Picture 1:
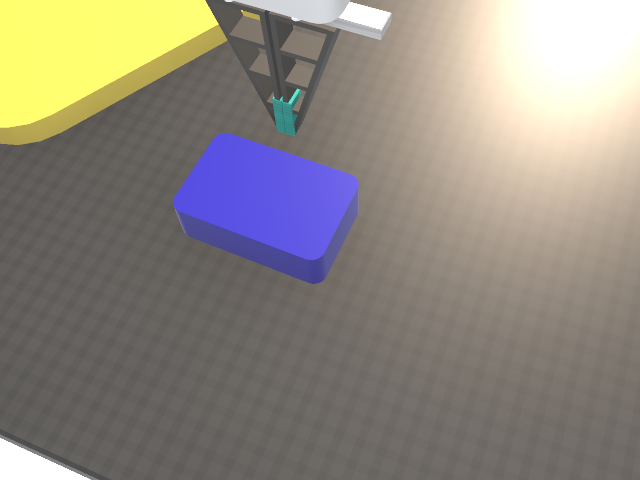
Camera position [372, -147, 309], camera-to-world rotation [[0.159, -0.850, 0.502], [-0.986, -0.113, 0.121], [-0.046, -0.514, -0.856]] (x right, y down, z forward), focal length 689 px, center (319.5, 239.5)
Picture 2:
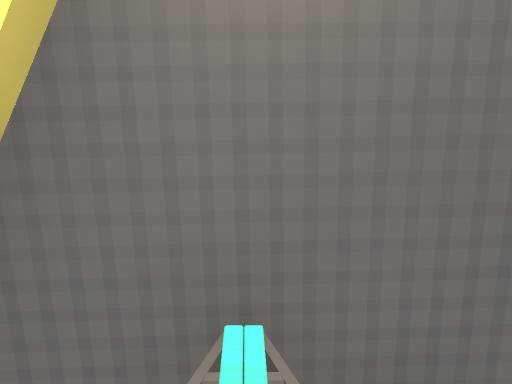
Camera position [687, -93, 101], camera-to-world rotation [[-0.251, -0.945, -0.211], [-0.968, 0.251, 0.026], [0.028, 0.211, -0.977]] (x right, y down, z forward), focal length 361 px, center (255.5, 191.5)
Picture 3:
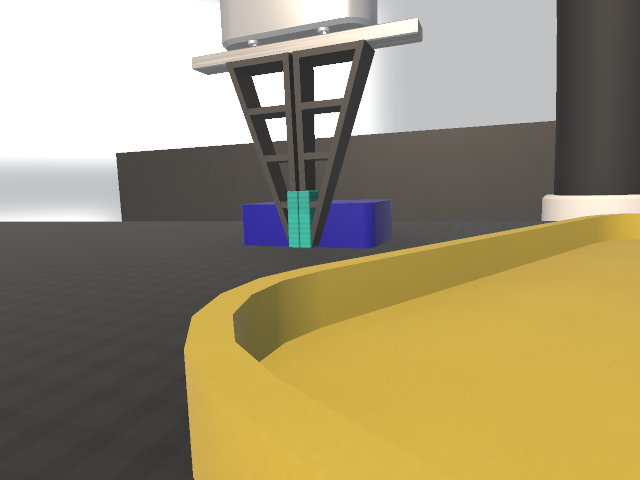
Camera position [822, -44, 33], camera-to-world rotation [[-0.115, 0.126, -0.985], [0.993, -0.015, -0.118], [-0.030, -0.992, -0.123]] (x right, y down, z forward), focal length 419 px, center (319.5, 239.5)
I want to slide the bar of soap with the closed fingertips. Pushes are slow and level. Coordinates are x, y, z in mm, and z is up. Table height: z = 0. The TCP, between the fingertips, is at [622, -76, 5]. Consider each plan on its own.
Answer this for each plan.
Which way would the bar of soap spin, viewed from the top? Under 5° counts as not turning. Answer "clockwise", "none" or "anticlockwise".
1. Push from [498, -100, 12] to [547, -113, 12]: anticlockwise
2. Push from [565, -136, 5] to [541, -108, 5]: clockwise
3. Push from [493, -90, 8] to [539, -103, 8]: anticlockwise
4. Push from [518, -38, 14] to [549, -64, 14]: none
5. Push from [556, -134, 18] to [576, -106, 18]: anticlockwise
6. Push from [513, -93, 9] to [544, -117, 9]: anticlockwise
